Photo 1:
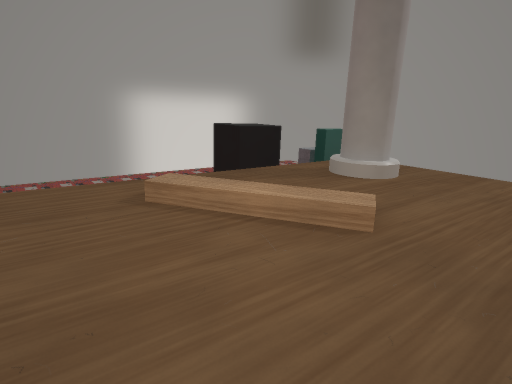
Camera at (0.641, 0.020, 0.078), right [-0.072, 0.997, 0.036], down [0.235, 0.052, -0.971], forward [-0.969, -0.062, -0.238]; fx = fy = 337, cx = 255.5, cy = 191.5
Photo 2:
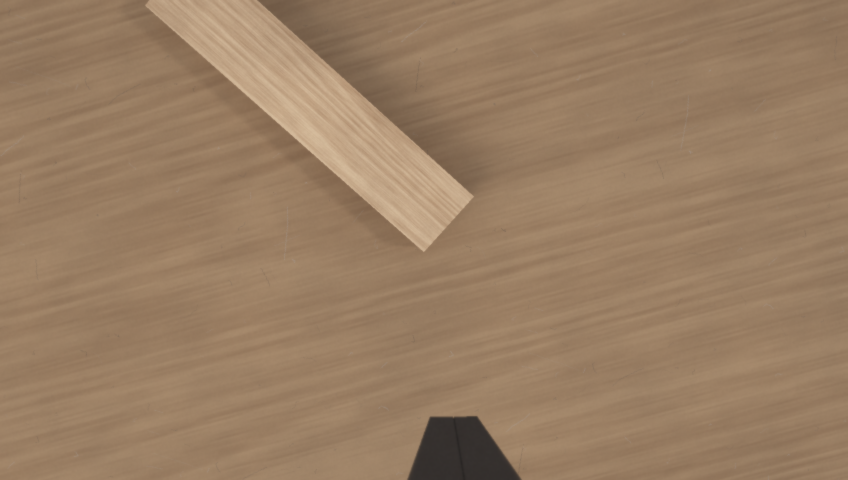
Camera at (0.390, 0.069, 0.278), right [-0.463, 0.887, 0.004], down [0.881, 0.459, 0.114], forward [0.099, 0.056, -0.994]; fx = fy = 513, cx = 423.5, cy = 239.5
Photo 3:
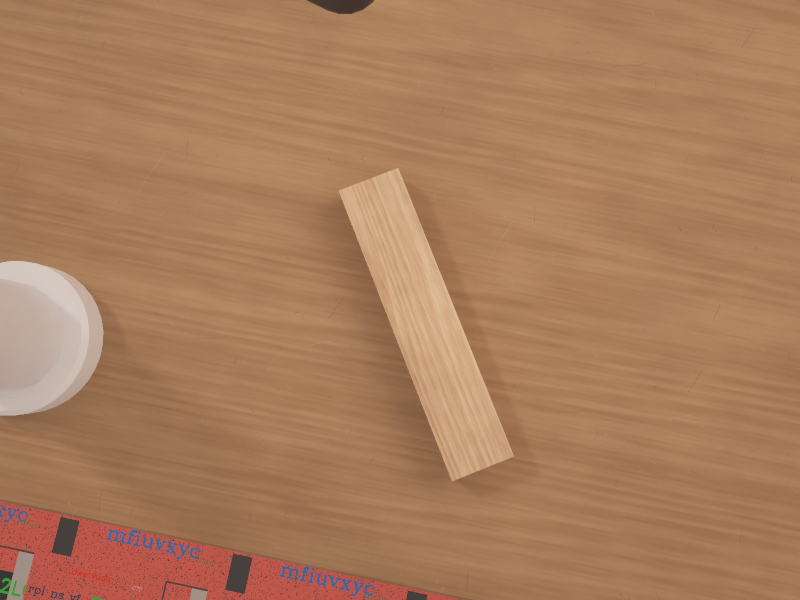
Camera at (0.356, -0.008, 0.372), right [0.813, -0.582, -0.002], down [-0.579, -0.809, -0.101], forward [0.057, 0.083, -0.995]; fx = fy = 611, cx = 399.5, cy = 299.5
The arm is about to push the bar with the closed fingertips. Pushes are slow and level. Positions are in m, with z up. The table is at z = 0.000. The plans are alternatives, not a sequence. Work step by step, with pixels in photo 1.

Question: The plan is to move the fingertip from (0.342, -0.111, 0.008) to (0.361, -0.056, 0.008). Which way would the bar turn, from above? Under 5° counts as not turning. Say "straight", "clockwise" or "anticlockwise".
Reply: Center of mass: (255, 198)
Path: (136, 181) to (188, 189)
Looking along the push, its line passes 0.001 m right of the center of mass.
That leaves almost no lever to turn it.
Answer: straight

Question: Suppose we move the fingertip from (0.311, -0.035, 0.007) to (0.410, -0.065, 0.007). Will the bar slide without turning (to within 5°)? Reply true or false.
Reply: Center of mass: (255, 198)
Path: (222, 180) to (159, 205)
Looking along the push, its line passes 0.057 m right of the center of mass.
Pushing on the right turns it counterclockwise.
Answer: false

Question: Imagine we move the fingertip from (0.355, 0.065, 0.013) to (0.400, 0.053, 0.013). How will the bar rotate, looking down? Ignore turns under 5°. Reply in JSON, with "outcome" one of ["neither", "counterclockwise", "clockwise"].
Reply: Center of mass: (255, 198)
Path: (328, 189) to (321, 203)
Looking along the push, its line passes 0.053 m left of the center of mass.
Pushing on the left turns it clockwise.
Answer: {"outcome": "clockwise"}

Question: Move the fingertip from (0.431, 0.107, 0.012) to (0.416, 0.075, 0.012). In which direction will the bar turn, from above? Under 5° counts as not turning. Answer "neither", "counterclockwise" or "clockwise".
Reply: Center of mass: (255, 198)
Path: (412, 222) to (357, 212)
Looking along the push, its line passes 0.001 m left of the center of mass.
That leaves almost no lever to turn it.
Answer: neither
